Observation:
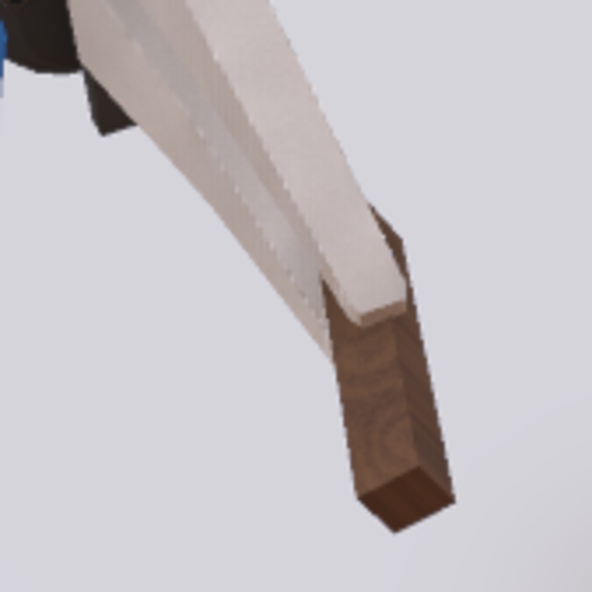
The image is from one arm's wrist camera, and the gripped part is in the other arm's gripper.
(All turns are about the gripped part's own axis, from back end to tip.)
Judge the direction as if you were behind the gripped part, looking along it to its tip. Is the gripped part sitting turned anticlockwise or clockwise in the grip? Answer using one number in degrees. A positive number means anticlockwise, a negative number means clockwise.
-28
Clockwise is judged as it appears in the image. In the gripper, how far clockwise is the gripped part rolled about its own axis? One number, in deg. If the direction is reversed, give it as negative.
-28
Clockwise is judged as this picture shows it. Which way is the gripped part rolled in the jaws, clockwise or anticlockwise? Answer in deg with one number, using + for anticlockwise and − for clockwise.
28
